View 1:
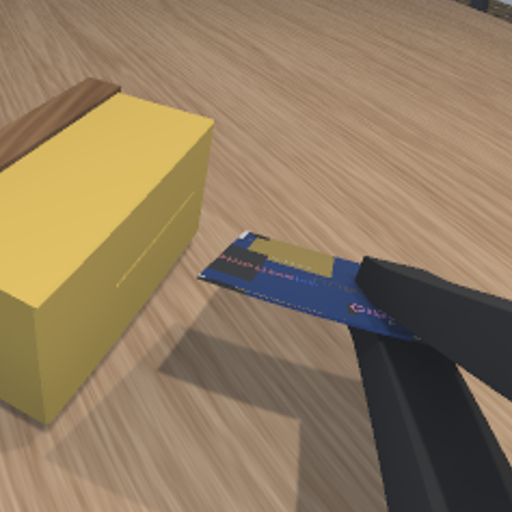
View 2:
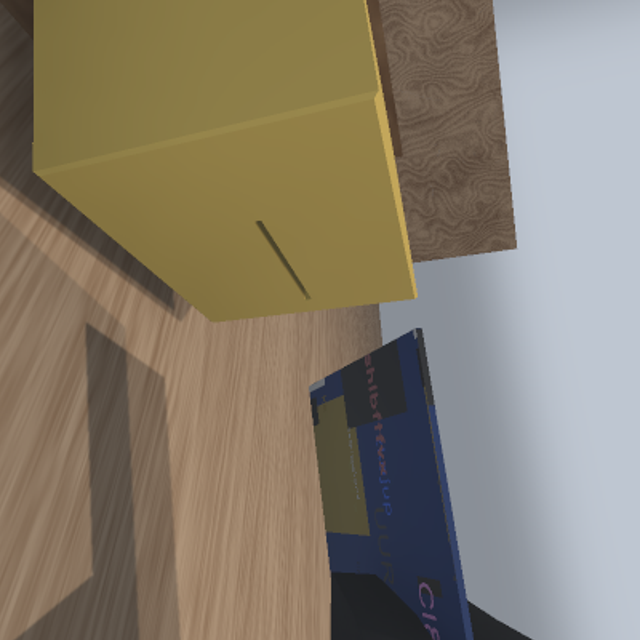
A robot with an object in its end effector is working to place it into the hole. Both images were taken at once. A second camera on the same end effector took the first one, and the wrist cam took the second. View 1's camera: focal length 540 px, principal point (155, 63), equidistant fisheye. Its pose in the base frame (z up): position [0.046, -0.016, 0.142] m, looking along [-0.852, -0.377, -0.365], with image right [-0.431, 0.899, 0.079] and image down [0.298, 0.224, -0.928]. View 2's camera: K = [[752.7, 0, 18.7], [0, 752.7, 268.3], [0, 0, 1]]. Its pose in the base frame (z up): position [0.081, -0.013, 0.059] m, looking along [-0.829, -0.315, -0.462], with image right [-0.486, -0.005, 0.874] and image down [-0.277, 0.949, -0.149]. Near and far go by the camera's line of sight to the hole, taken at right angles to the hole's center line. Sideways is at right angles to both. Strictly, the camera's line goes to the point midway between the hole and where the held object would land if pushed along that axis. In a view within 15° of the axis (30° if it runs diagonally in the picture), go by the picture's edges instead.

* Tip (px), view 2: (354, 362)
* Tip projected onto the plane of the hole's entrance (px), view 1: (147, 223)
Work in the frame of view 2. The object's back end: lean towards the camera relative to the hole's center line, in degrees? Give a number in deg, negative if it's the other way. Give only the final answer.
-1
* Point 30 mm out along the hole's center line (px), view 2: (302, 411)
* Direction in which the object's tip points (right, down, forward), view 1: [-0.90, -0.22, 0.37]
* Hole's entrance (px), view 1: (160, 233)
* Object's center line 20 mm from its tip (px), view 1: (296, 272)
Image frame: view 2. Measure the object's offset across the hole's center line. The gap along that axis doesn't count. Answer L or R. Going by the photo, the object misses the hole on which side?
R
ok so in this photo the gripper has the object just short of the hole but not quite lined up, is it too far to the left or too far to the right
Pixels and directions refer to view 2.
too far to the right
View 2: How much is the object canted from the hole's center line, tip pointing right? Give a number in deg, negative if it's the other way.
0
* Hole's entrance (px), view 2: (286, 266)
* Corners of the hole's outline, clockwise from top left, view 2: (254, 223), (262, 222), (311, 298), (305, 299)
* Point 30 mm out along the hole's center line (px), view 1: (253, 265)
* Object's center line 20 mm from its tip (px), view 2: (370, 478)
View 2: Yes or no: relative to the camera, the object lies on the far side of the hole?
No
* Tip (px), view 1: (225, 250)
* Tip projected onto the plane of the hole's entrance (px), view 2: (337, 240)
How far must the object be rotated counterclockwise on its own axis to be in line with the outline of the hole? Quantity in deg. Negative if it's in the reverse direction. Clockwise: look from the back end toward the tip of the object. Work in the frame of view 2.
25
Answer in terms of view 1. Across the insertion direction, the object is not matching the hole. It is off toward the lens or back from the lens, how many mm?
Toward the lens, 15.5 mm.
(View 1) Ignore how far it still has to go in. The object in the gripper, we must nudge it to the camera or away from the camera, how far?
Away from the camera, 15.5 mm.
